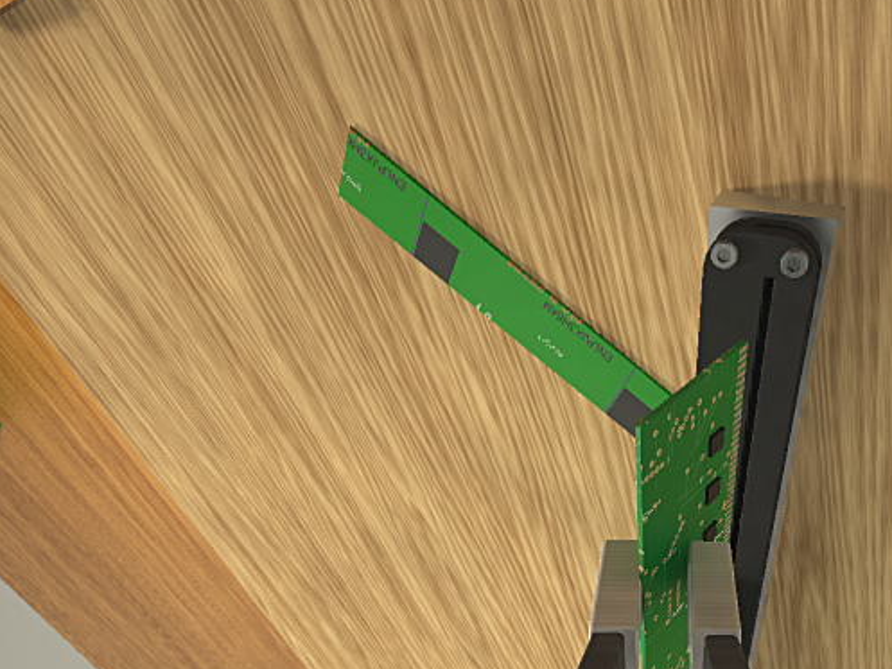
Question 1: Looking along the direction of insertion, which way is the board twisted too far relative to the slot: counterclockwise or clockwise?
counterclockwise

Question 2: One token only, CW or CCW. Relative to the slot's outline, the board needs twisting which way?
CW

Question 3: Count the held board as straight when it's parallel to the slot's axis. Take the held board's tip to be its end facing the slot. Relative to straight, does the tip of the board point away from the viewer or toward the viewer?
toward

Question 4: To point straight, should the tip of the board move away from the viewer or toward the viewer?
away

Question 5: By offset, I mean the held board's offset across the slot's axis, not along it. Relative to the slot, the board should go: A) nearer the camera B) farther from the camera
A

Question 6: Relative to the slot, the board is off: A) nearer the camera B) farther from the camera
B

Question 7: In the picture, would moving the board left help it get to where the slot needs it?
Yes

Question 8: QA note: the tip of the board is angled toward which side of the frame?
Right
